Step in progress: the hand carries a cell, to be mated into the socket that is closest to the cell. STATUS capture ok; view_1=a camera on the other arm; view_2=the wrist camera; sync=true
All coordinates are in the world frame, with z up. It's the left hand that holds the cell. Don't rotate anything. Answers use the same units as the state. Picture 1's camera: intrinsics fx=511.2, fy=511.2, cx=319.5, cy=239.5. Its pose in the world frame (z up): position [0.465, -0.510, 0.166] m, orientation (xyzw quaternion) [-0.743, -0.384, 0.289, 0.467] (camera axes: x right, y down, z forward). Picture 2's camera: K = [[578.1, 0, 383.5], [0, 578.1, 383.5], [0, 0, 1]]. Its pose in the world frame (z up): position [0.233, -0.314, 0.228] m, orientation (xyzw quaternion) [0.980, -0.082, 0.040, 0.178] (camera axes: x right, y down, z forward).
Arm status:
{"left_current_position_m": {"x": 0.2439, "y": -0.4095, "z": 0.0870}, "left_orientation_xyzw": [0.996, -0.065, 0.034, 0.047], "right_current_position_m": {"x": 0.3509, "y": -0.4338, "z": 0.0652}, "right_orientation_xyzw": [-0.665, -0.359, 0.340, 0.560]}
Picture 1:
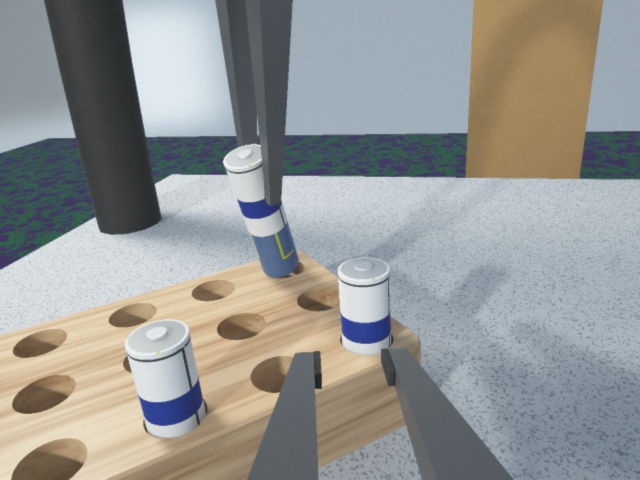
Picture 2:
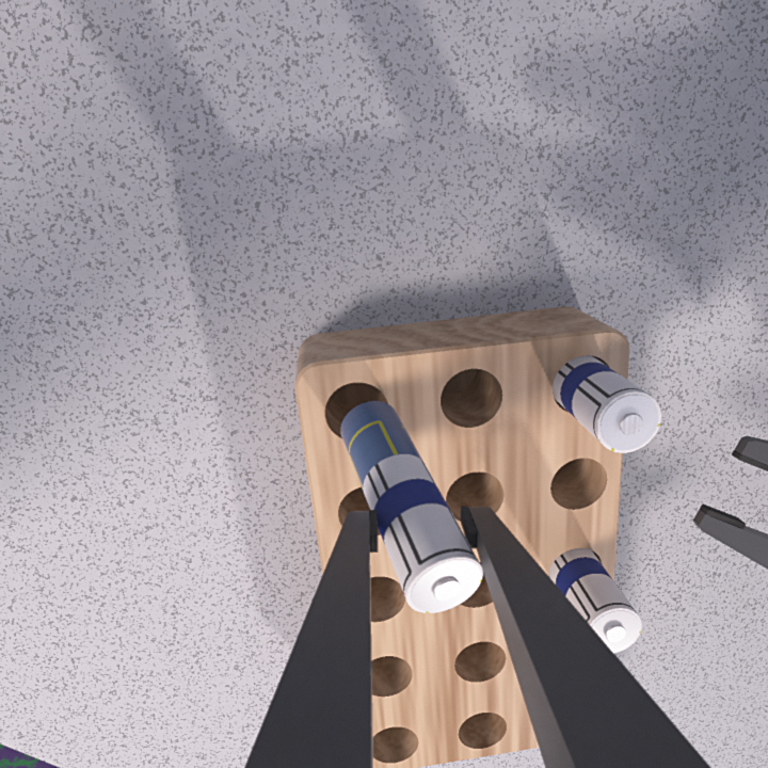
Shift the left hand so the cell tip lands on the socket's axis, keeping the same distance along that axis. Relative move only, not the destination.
{"x": -0.0035, "y": 0.0034, "z": 0.0000}
